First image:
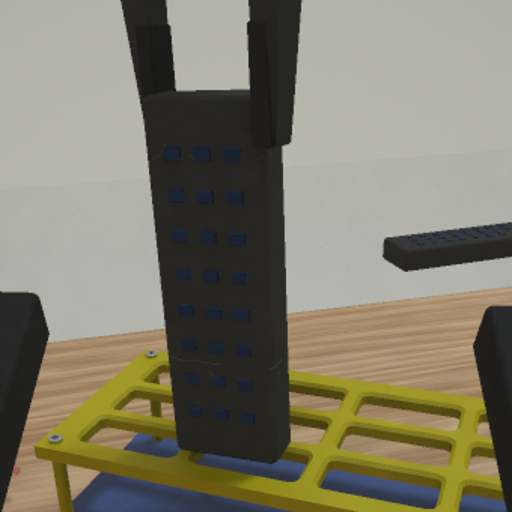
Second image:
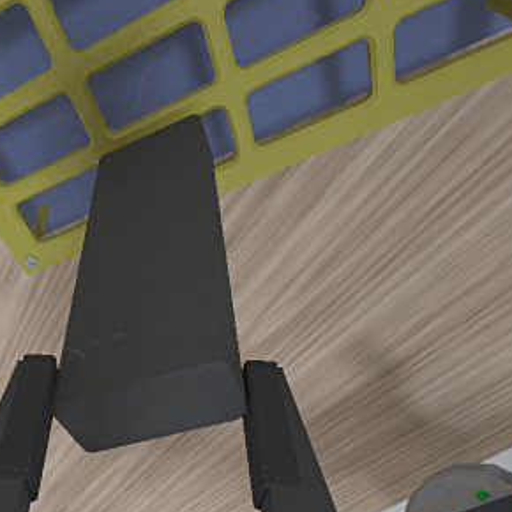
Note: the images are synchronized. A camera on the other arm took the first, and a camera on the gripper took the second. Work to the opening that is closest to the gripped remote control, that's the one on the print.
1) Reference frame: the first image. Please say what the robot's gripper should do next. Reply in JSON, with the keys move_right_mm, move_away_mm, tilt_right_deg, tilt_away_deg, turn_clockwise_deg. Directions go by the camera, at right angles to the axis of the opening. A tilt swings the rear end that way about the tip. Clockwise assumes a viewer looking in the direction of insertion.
{"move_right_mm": 5.6, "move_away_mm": -6.0, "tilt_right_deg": 2, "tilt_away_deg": -2, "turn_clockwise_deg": 0}

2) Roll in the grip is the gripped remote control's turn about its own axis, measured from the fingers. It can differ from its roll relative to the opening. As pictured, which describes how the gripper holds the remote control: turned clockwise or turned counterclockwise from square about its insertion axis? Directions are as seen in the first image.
It's held turned counterclockwise from square.

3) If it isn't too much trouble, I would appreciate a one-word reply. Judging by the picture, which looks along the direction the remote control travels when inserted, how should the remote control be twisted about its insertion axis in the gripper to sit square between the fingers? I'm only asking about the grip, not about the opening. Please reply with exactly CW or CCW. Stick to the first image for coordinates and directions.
CW
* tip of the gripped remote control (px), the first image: [234, 445]
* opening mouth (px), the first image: [250, 456]
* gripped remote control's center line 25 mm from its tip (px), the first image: [229, 381]
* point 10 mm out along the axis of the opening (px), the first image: [250, 431]
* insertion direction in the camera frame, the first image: [0.02, 0.88, 0.47]
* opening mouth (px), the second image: [178, 158]
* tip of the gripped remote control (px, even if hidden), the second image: [155, 159]
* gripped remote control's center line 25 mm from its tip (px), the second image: [154, 193]
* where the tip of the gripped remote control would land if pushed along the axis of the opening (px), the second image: [155, 157]
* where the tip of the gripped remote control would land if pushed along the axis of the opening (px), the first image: [234, 447]
